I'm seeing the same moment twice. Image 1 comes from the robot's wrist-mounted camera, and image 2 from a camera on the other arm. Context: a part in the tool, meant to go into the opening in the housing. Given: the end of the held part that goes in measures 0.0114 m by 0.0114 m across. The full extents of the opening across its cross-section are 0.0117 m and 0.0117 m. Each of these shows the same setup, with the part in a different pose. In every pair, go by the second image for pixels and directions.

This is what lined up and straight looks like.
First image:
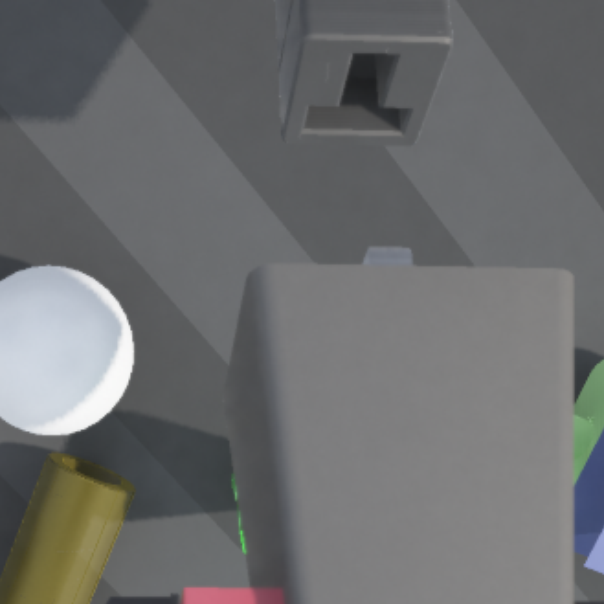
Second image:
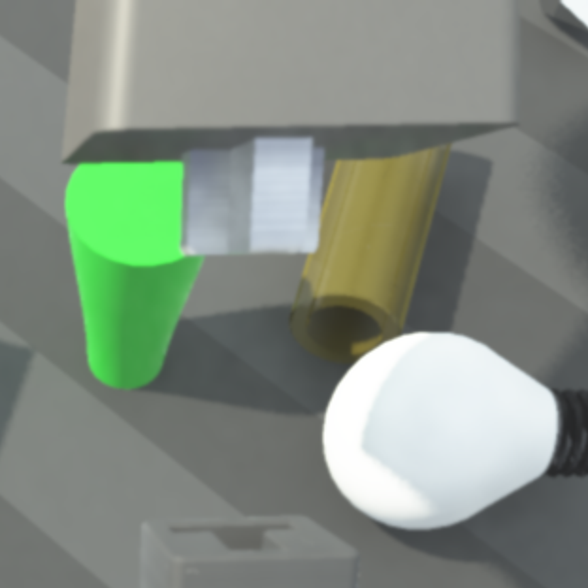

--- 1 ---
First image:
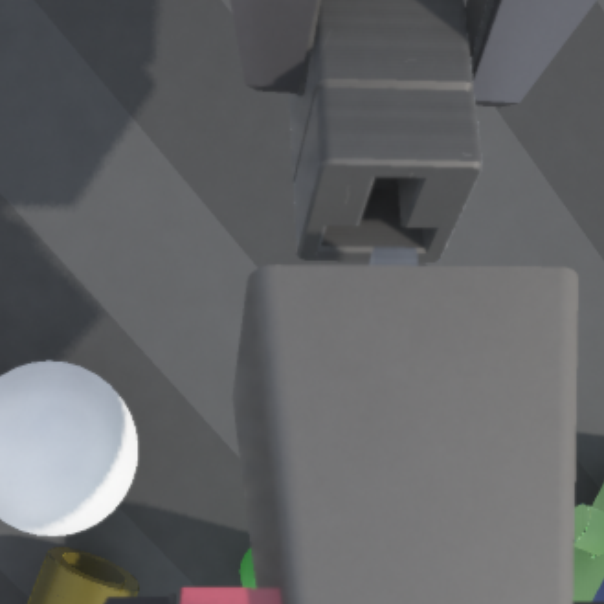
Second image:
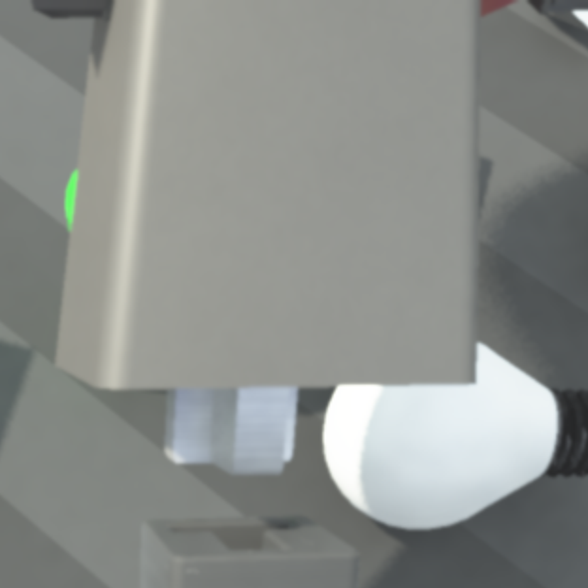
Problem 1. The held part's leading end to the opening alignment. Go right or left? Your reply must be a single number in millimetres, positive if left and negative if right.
-0.8
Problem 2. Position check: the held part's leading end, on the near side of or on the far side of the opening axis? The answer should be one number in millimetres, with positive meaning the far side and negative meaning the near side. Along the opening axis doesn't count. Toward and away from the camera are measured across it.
2.4
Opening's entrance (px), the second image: [244, 534]

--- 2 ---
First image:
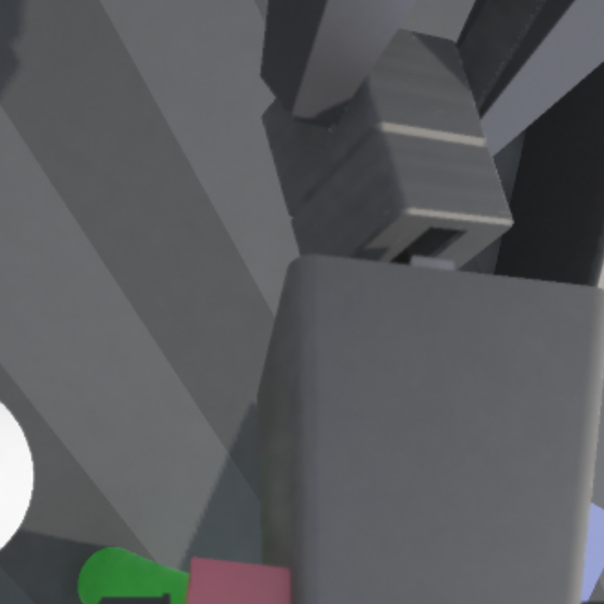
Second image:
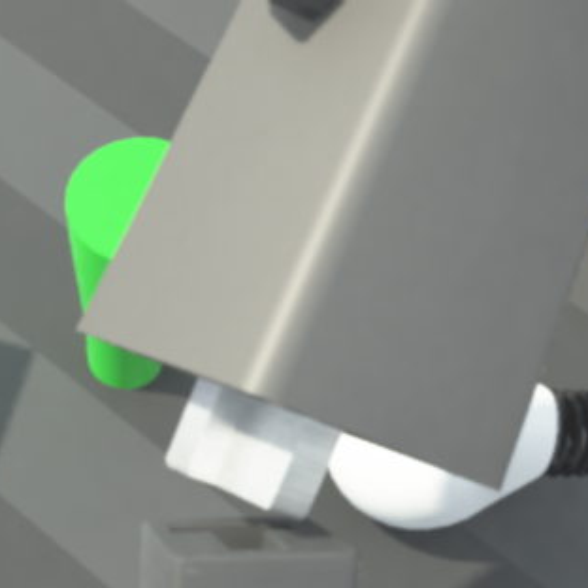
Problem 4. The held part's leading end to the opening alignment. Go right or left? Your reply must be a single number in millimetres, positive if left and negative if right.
0.0
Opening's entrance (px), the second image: [244, 534]
